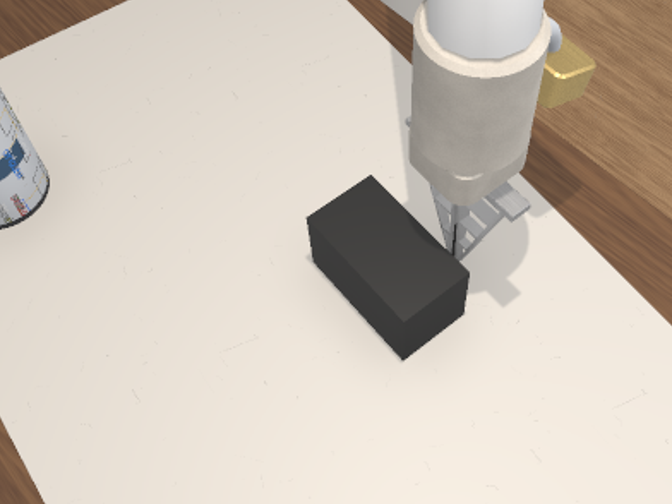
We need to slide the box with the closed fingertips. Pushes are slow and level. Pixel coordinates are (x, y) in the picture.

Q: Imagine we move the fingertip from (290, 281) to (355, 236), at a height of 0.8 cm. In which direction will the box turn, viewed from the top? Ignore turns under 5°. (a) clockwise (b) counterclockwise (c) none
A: a
